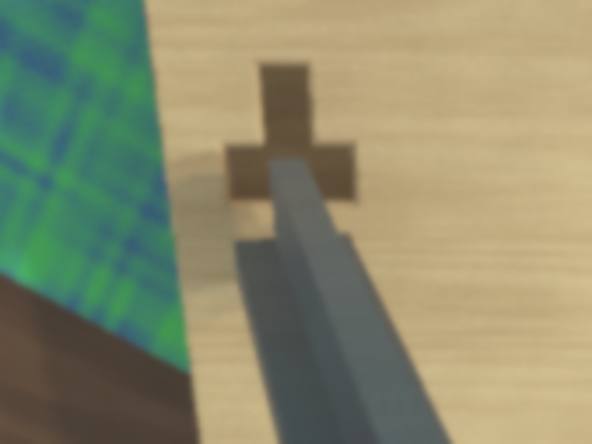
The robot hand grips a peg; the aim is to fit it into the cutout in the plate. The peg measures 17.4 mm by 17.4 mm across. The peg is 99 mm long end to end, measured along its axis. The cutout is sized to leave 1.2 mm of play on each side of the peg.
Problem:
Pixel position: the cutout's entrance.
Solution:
[286, 137]
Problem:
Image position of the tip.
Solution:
[289, 218]
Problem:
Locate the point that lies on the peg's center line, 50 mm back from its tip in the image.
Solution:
[350, 374]
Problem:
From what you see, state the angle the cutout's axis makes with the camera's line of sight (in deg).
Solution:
13°
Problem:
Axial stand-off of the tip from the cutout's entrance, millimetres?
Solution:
Can't tell exactly from nearly end-on: roughly 7 to 26 mm. A side view would help.
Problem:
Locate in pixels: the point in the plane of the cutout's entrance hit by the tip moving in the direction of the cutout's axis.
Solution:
[296, 200]
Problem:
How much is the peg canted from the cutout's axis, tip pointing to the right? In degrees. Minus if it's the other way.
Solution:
-13
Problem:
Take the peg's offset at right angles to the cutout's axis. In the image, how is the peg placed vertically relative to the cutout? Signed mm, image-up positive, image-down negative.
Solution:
-9.3 mm
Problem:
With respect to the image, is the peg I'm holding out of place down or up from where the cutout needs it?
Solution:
down
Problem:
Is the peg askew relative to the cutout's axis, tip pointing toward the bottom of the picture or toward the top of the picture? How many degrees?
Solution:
Up, 5°
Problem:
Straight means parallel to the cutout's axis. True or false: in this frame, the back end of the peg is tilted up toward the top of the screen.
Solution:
False
